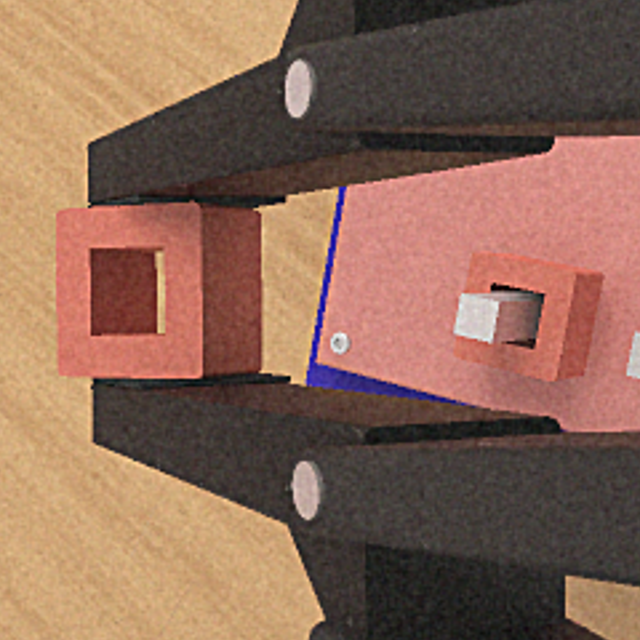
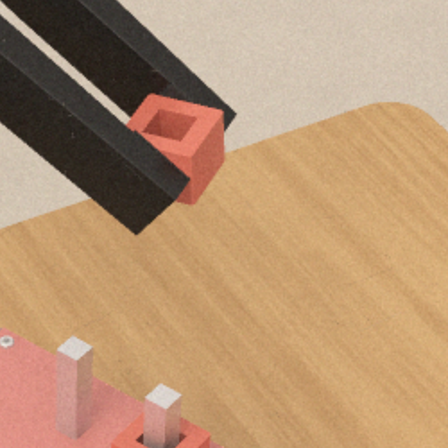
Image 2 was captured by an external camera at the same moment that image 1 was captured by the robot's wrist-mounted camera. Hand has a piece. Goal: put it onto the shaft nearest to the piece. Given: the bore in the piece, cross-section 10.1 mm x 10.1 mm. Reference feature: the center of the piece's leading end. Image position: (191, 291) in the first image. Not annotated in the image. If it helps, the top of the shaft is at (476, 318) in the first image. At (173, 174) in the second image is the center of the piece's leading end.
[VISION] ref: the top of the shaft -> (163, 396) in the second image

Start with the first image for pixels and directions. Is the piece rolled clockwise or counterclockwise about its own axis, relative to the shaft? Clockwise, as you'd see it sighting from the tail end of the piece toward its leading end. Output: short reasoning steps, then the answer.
Across its leading end, its midline runs from (191, 212) to (192, 371)
Matched to the shaft, that would run from (206, 213) to (177, 369)
So it's rolled about 13° counterclockwise
=> Counterclockwise

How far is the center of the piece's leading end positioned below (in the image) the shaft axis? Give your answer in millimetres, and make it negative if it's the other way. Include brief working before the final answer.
Leading end at (191, 291), shaft at (476, 318)
Gap along the axis ≈ 81.3 mm
Pushed straight on, it lands at (464, 286)
Its miss has a component of 31.5 px up in the image
Scale that way ≈ 5.9 px/mm
Offset = 31.5 / 5.9 = 5.3 mm
=> -5.3

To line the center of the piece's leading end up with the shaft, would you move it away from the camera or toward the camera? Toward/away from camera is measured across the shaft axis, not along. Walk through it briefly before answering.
The first image: leading end at (191, 291), shaft at (476, 318)
The second image: leading end at (173, 174), shaft at (163, 396)
Let g be the gap along the axis, d the offset away from the first image's camera, and s the offset downward in the first image
s ≈ -5.3 mm
In the first image it looks 33.9 mm out along the axis: 0.4 g + 0.92 d + 0.03 s = 33.9
In the second image it looks 53.9 mm out along the axis: 0.71 g - 0.25 d + 0.66 s = 53.9
Solving: g = 81.4 mm, d = 1.6 mm
=> Toward

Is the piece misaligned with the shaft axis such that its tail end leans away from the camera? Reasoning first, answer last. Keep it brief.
If it were straight, the piece would be seen about 35° from end-on
It's seen about 30° from end-on
Its tail end leans 35 - 30 = 5° toward the camera, so its leading end points away from the camera
=> No
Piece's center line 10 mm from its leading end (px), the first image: (149, 291)
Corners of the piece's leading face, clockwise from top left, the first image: (123, 215), (262, 208), (264, 373), (125, 370)
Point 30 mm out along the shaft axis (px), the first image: (395, 323)
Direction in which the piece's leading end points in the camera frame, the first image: [0.52, 0.02, 0.85]
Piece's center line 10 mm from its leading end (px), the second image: (171, 141)
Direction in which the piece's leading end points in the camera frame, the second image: [-0.01, 0.76, 0.65]
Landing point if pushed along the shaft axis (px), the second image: (161, 411)
